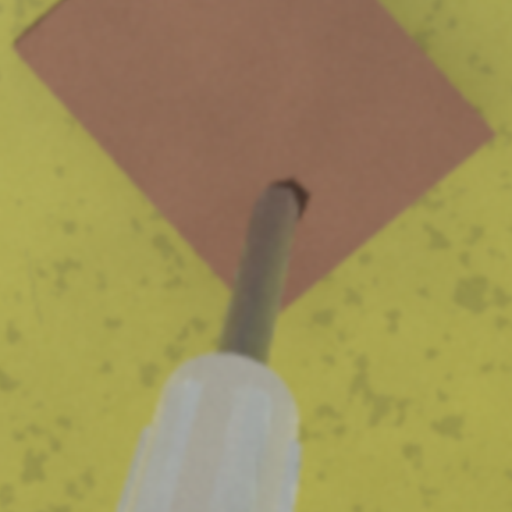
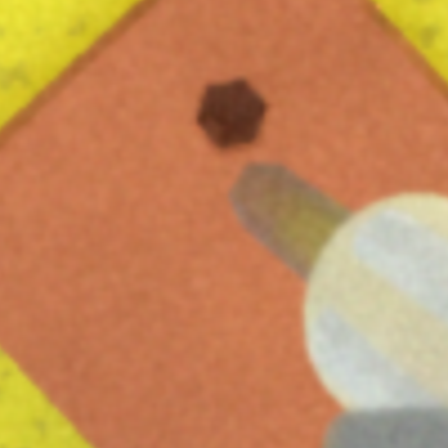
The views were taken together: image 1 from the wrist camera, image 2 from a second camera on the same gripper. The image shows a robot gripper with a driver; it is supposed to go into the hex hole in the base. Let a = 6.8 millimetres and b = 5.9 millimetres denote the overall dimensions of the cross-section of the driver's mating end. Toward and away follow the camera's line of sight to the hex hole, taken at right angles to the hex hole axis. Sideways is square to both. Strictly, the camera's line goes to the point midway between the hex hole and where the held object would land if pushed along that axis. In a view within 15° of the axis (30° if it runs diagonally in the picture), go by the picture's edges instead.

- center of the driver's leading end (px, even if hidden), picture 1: (277, 203)
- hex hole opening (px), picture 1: (287, 201)
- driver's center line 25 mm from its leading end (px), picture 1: (260, 276)
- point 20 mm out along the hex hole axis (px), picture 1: (301, 234)
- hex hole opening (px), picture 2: (231, 115)
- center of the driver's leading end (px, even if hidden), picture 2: (261, 195)
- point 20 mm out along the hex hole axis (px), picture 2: (228, 179)
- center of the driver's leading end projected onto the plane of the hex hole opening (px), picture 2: (261, 147)
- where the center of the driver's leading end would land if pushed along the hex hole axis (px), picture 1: (268, 180)

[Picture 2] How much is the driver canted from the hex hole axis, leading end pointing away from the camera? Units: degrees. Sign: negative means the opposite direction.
10

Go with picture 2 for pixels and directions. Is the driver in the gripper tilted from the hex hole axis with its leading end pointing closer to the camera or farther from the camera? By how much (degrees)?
10° farther

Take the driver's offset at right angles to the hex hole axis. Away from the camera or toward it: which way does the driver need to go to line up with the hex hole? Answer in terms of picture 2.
toward

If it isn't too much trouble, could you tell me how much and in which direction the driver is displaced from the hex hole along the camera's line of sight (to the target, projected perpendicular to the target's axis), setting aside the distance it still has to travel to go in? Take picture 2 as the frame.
3.2 mm away from the camera

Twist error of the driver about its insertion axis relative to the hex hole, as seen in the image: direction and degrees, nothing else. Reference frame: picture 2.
clockwise 18°

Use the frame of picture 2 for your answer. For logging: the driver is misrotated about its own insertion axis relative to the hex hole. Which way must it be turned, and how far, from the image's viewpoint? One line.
counterclockwise 18 degrees

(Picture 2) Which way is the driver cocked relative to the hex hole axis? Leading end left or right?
left
